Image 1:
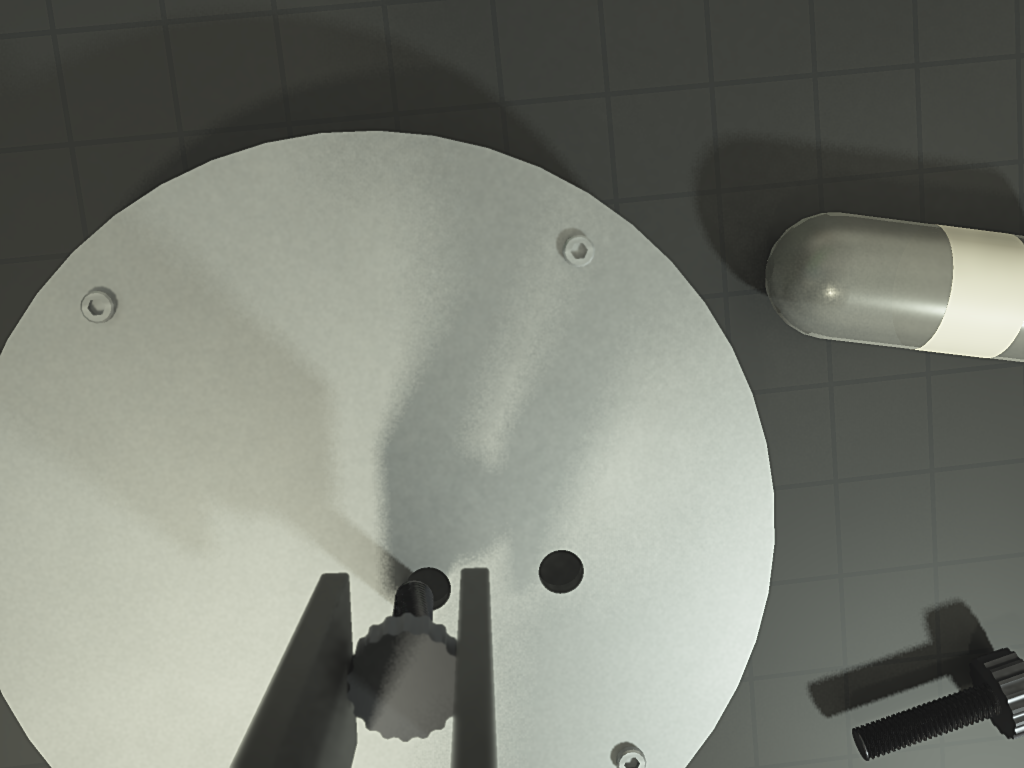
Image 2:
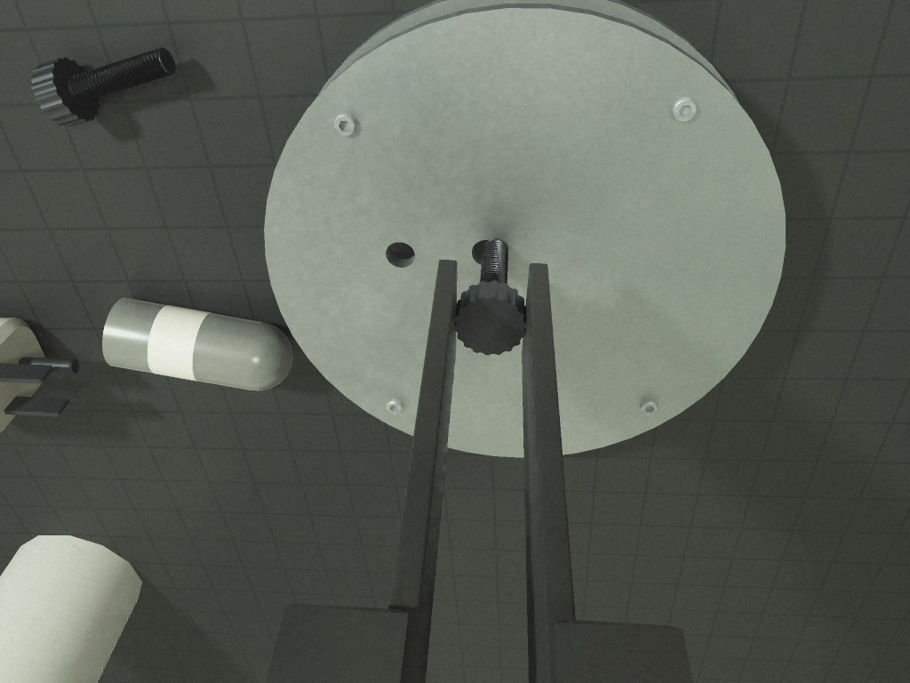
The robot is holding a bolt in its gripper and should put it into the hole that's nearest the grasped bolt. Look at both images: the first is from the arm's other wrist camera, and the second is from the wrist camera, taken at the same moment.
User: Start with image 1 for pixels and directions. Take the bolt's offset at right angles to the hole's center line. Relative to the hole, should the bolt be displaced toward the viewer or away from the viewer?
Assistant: Toward the viewer
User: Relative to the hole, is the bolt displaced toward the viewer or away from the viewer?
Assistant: Away from the viewer
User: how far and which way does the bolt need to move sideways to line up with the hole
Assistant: 2.0 mm right
